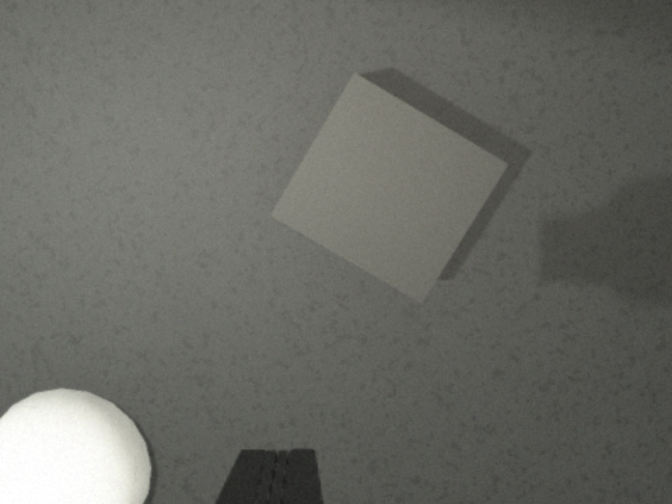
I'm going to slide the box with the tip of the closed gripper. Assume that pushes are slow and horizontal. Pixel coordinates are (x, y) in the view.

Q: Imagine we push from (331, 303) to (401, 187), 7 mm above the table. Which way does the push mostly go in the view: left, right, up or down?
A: up

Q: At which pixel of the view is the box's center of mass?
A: (385, 184)

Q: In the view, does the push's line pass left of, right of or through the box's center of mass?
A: Right of it

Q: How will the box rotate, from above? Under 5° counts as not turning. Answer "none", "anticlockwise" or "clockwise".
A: anticlockwise
